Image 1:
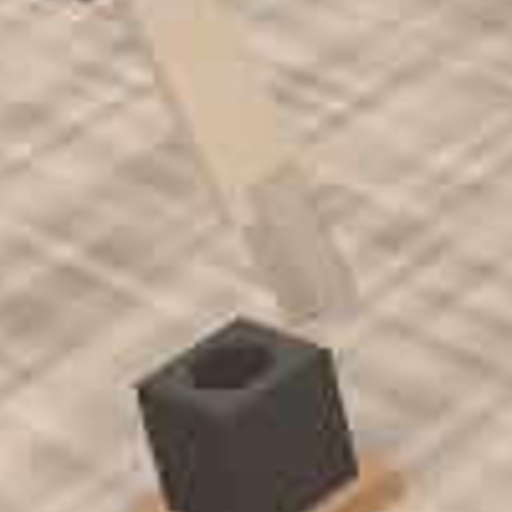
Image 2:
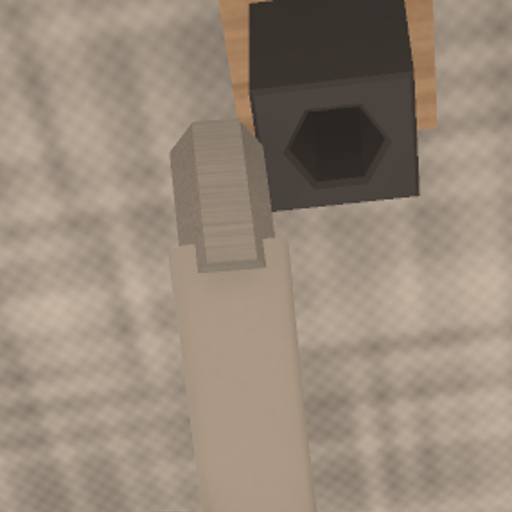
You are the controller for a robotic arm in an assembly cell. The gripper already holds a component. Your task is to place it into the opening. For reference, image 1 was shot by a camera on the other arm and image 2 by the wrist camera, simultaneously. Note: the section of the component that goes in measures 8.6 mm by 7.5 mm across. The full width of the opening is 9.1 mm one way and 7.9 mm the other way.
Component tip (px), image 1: (323,307)
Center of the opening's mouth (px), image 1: (230,364)
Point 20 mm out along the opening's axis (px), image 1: (187,190)
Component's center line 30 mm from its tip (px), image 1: (191,49)
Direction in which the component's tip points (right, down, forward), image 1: [0.45, 0.87, 0.19]
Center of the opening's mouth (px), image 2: (337,147)
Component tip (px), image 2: (215,146)
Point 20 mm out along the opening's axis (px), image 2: (346,286)
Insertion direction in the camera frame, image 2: [0.00, -0.77, 0.64]
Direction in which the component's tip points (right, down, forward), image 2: [-0.11, -0.91, 0.39]
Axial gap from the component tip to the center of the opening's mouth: 1 mm
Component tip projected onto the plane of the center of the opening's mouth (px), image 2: (216,137)
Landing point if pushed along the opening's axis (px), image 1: (325,318)
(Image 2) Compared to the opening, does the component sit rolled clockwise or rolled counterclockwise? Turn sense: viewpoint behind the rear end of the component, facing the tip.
Clockwise
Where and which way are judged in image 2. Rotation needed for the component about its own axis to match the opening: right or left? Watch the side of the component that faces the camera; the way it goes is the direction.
Left
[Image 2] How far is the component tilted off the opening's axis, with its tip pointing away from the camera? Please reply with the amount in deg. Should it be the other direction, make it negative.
-17
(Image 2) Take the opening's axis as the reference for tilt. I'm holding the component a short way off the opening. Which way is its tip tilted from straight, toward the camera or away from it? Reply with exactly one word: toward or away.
toward
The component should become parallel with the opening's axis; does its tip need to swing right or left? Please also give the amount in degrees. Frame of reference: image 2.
Right, 5°
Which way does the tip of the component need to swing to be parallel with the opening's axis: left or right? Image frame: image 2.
Right
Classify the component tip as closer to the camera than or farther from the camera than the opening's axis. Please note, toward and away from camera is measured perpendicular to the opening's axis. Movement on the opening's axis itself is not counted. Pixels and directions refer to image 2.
Closer
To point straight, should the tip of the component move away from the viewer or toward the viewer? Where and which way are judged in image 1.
away
